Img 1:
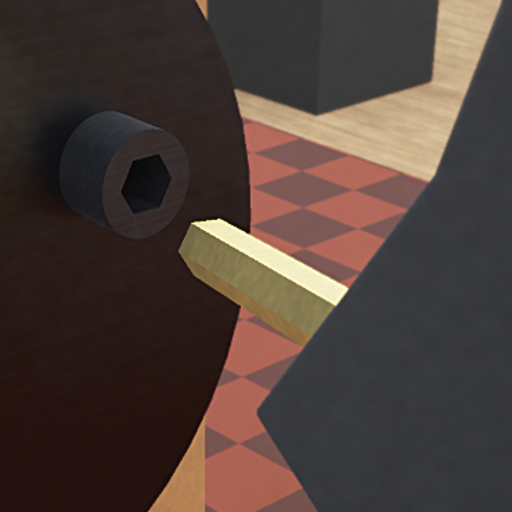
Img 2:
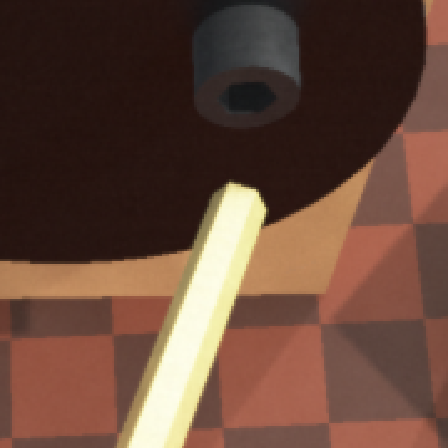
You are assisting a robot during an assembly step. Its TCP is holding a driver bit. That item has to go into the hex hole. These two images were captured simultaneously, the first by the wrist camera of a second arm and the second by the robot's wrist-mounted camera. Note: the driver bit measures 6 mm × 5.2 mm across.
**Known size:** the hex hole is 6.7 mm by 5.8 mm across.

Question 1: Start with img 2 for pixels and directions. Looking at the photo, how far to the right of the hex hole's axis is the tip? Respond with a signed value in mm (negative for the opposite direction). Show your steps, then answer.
Tip at (240, 199), hex hole at (246, 98)
Gap along the axis ≈ 10.2 mm
Pushed straight in, it lands at (238, 116)
Its miss has a component of 9.4 px left
Scale that way ≈ 9.24 px/mm
Offset = 9.4 / 9.24 = 1.0 mm
Answer: -1.0

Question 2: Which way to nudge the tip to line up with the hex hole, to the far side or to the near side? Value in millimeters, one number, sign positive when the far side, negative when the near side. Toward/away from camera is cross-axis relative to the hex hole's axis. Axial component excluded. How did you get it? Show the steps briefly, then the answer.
Img 2: tip at (240, 199), hex hole at (246, 98)
Img 1: tip at (205, 246), hex hole at (146, 184)
Let g be the gap along the axis, d the offset away from img 2's camera, and s the offset to the right in img 2
s ≈ -1.0 mm
In img 2 it looks 10.3 mm out along the axis: 0.84 g + 0.55 d = 10.3
In img 1 it looks 3.2 mm across the axis (down is positive): 0.81 d - 0.59 s = 3.2
Solving: g = 10.2 mm, d = 3.2 mm
Answer: -3.2

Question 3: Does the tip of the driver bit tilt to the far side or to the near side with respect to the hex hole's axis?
Far side

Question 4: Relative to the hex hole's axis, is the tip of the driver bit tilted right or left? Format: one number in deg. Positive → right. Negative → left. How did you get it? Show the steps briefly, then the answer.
Tip at (240, 199)
20 mm back along its center line: (183, 352)
If it were straight, that would be at (245, 374)
The difference has a component of 60.1 px left
At about 9.76 px/mm, that's 60.1 / 9.76 = 6.2 mm
Its rear end leans asin(6.2 / 20) = 18° that way, so its tip points right
Answer: 18
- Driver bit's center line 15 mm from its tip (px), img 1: (265, 282)
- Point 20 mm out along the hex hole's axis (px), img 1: (279, 243)
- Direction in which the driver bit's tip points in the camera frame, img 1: [-0.38, -0.38, 0.84]
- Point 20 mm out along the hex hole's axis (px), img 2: (252, 270)
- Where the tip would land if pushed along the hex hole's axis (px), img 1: (141, 216)

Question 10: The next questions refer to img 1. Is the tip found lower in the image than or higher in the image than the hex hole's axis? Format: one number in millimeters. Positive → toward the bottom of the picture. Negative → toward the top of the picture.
3.1

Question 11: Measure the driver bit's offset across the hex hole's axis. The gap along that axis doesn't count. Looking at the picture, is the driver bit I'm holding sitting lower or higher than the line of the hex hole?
lower
